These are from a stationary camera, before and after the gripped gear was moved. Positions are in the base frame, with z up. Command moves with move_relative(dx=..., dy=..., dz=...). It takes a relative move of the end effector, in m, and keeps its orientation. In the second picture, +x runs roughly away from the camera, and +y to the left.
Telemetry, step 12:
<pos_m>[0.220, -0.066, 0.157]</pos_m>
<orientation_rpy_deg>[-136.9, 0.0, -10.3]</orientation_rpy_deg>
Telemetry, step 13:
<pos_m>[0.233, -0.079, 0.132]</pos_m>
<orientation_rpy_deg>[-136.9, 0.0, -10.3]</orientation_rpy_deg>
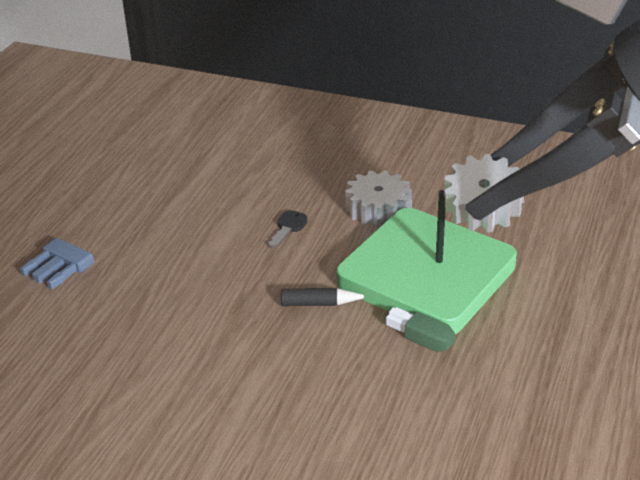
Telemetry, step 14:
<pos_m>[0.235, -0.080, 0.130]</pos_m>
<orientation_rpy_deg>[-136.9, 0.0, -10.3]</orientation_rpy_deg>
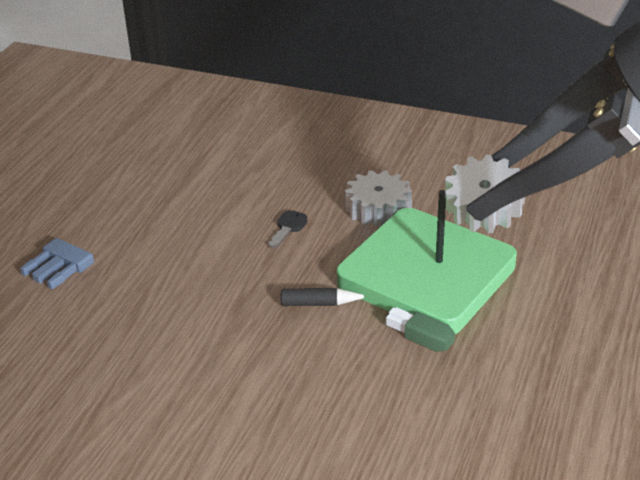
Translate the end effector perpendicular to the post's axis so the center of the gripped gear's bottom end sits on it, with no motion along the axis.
move_relative(dx=0.018, dy=0.027, dz=0.000)

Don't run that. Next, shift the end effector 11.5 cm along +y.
move_relative(dx=0.000, dy=0.115, dz=0.000)
